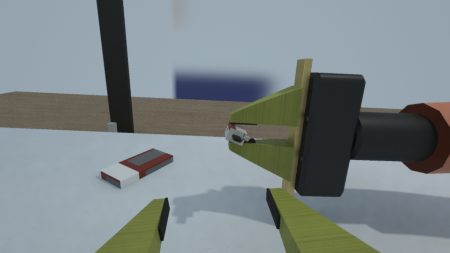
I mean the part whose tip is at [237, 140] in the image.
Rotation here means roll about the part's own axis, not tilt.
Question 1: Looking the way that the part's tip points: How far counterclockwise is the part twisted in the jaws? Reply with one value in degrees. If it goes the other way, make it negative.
19.4
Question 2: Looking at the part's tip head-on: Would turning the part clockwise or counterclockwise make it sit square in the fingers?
counterclockwise
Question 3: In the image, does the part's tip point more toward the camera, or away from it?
toward
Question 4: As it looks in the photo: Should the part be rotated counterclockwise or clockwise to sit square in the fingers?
counterclockwise
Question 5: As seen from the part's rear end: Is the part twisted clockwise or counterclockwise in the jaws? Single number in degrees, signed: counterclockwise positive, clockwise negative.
19.4
